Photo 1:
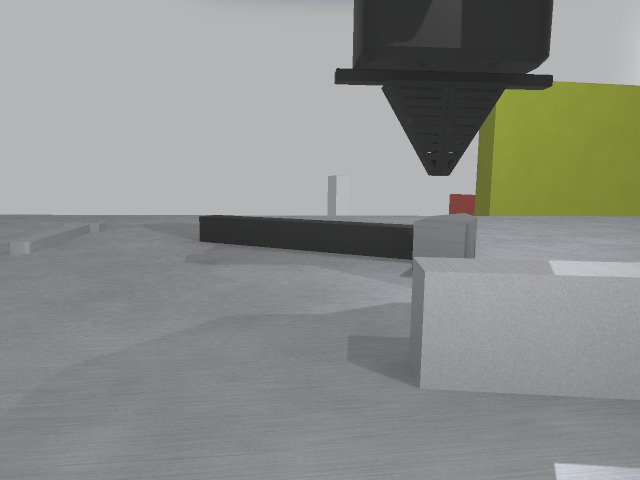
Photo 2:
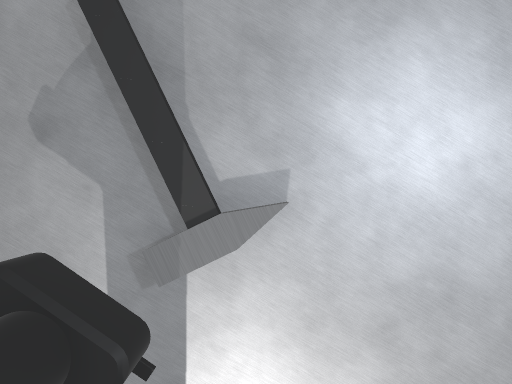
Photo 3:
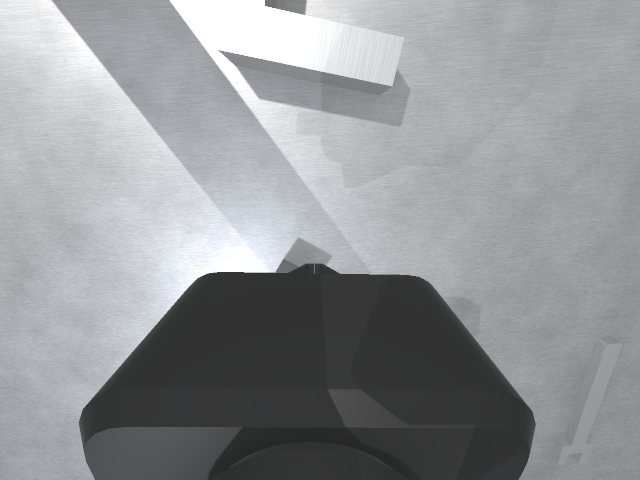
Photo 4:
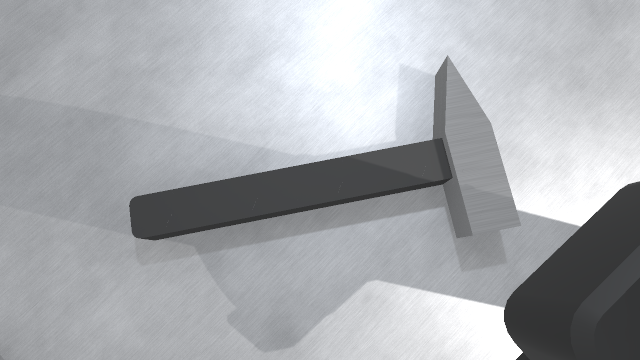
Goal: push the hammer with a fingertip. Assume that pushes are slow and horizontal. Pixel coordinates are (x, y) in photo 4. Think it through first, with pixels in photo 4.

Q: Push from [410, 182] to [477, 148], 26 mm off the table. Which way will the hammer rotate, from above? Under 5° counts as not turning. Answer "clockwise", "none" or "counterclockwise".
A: Center of mass: [449, 165]
Looking along the push, its line passes 1 mm left of the center of mass.
That leaves almost no lever to turn it.
Answer: none
